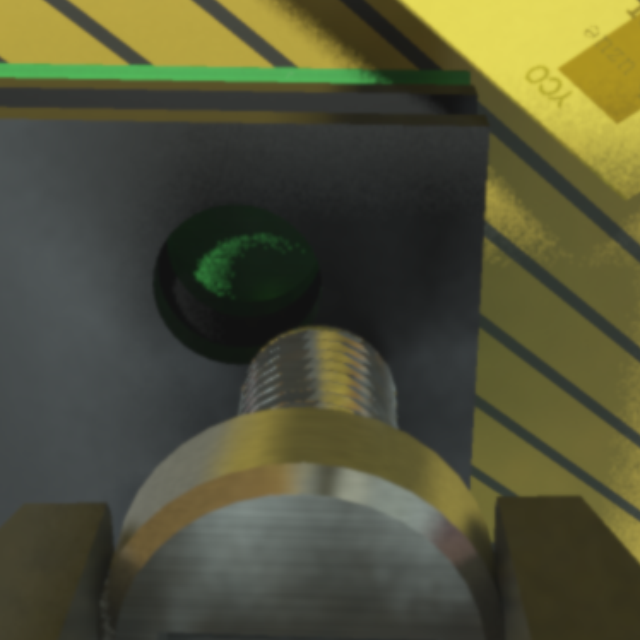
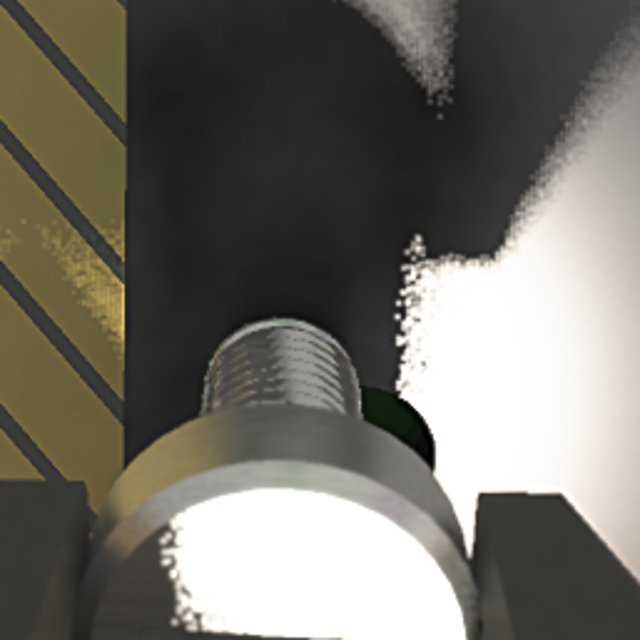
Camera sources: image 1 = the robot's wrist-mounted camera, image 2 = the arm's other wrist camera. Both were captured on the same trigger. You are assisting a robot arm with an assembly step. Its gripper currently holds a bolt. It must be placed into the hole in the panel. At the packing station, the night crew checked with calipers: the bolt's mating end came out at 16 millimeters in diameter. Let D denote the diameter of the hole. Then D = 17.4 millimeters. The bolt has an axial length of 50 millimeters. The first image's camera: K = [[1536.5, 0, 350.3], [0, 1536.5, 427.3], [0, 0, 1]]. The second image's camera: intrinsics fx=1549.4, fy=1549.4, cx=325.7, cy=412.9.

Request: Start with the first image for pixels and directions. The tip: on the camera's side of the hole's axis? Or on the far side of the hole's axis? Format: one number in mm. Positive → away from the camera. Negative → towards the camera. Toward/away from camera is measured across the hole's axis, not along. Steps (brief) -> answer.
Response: The first image: tip at (318, 394), hole at (237, 286)
The second image: tip at (281, 387), hole at (356, 460)
Let g be the gap along the axis, d the offset away from the first image's camera, and s the offset to the right in the first image
s ≈ 9.4 mm
In the first image it looks 9.2 mm out along the axis: 0.33 g + 0.94 d - 0.08 s = 9.2
In the second image it looks -7.8 mm out along the axis: 0.44 g - 0.88 d - 0.19 s = -7.8
Solving: g = 4.4 mm, d = 9.0 mm
=> 9.0
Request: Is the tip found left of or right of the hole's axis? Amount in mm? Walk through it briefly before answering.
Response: Tip at (318, 394), hole at (237, 286)
Gap along the axis ≈ 4.5 mm
Pushed straight in, it lands at (319, 377)
Its miss has a component of 90.8 px right
Scale that way ≈ 9.64 px/mm
Offset = 90.8 / 9.64 = 9.4 mm
=> Right, 9.4 mm
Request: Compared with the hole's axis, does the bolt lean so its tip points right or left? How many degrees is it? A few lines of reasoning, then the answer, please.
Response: Tip at (318, 394)
30 mm back along its center line: (309, 533)
If it were straight, that would be at (314, 533)
The difference has a component of 5.2 px left
At about 11.79 px/mm, that's 5.2 / 11.79 = 0.4 mm
Its rear end leans asin(0.4 / 30) = 1° that way, so its tip points right
=> Right, 1°
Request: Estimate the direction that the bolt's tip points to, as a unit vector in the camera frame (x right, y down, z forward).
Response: [0.01, -0.41, 0.91]
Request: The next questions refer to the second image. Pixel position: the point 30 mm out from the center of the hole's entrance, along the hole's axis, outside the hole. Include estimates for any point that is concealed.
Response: (364, 606)
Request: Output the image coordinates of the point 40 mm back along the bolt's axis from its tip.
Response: (278, 590)
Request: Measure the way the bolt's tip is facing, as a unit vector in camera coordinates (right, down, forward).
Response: [-0.02, -0.41, 0.91]
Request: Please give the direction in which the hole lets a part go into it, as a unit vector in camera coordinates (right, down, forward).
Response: [-0.01, -0.41, 0.91]
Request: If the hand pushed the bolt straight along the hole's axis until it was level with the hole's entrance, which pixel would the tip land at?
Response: (282, 370)
